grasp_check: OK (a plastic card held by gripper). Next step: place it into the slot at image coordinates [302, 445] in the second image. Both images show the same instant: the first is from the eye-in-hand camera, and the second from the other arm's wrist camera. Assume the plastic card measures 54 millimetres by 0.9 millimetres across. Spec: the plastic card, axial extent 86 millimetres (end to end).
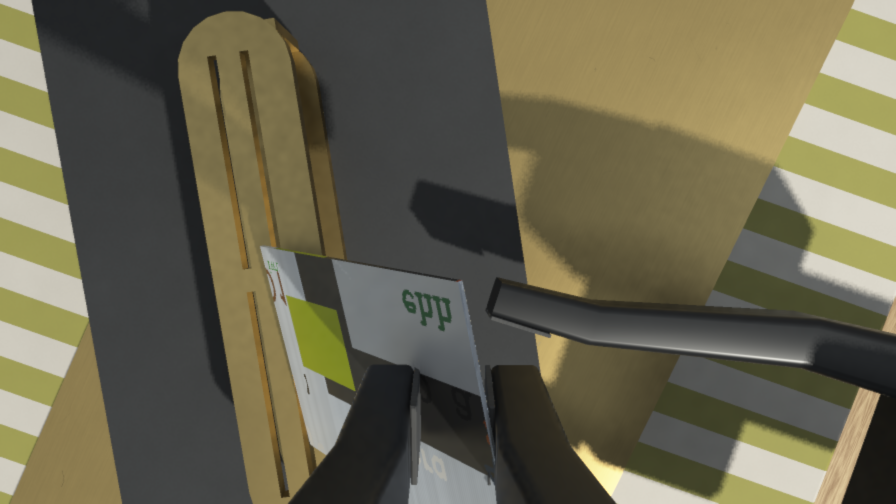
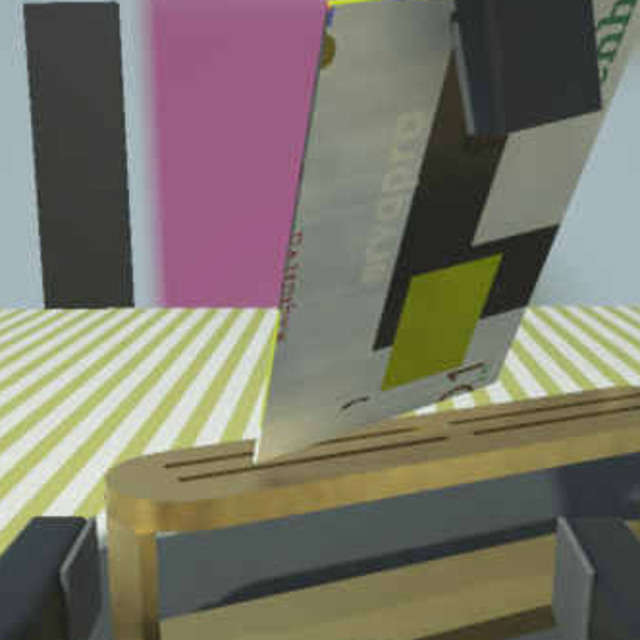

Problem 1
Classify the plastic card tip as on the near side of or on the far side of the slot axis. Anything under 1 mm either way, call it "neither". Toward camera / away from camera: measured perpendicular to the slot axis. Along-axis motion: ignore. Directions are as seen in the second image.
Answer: Near side
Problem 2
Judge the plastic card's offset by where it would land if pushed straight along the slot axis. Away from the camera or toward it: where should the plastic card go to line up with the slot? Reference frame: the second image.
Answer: Away from it
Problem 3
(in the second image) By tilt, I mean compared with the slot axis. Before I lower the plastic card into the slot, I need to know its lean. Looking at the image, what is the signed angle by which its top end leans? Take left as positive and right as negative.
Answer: -10°
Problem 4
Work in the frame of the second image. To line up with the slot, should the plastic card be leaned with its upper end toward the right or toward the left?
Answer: Its upper end should be leaned toward the left.
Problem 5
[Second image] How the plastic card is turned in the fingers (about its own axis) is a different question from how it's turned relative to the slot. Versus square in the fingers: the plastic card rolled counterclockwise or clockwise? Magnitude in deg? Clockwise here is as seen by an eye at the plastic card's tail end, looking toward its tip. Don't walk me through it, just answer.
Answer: Counterclockwise, 14°
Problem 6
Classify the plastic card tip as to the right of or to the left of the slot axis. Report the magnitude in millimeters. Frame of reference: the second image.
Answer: Right, 15 mm
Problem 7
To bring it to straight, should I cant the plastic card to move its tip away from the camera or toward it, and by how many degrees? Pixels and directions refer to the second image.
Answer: Tip toward the camera, 34°
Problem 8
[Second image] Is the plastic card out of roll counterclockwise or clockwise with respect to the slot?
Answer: Counterclockwise
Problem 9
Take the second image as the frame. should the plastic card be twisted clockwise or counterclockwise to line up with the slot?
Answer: clockwise
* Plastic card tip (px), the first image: (287, 347)
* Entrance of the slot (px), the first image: (268, 395)
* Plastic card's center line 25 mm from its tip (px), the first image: (329, 366)
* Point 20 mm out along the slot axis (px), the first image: (247, 416)
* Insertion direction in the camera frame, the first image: [0.02, -0.06, 1.00]
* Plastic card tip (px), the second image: (381, 420)
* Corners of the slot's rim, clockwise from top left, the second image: (162, 465), (422, 426), (428, 428), (166, 468)
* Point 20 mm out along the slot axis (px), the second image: (301, 343)
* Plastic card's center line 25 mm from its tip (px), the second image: (410, 325)
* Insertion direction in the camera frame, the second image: [0.01, 0.98, 0.21]
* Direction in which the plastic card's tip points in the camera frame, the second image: [-0.15, 0.68, 0.71]
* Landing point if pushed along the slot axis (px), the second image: (381, 448)
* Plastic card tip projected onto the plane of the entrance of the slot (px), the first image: (291, 343)
